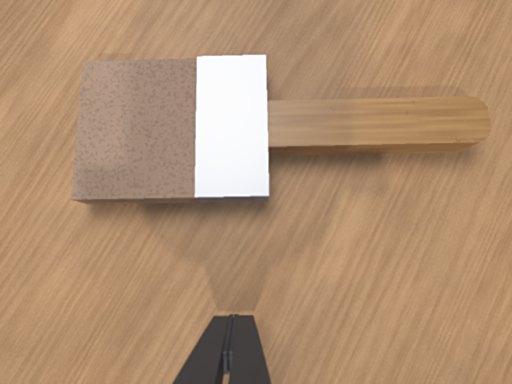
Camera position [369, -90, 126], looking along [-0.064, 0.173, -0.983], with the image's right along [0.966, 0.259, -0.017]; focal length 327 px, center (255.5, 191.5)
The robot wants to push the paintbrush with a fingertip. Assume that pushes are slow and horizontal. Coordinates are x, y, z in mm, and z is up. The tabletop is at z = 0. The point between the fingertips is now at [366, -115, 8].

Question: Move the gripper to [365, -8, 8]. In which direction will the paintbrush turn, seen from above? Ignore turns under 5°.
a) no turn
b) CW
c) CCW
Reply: c
